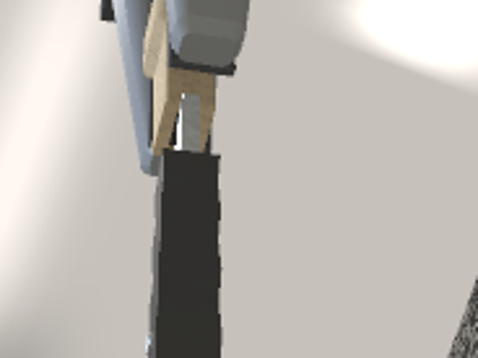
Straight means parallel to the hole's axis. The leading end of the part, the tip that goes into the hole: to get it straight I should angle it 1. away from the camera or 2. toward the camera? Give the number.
2

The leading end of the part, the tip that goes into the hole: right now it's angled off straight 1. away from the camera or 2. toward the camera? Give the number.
1

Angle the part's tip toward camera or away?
toward

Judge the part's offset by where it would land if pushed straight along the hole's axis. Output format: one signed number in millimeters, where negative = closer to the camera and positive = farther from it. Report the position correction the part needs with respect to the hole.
4.8

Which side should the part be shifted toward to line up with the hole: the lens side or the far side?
the far side

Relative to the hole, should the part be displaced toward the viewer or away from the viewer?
Away from the viewer

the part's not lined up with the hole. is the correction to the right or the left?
to the left

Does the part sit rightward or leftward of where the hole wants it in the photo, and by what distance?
Rightward, 0.6 mm

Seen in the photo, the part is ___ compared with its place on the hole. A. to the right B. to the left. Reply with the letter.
A
